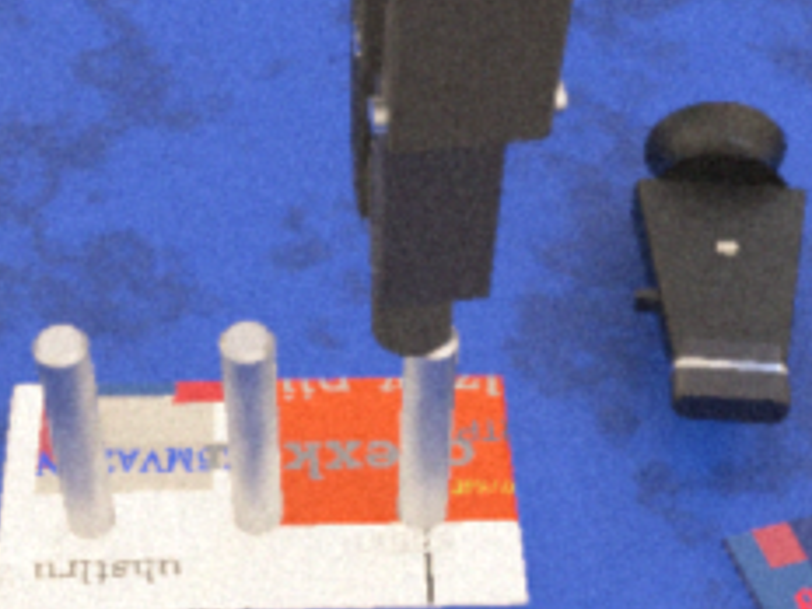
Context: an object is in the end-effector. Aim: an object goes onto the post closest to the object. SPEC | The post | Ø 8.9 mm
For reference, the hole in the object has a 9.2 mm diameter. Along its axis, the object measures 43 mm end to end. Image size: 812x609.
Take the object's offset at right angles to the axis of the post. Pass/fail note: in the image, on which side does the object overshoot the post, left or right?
Left
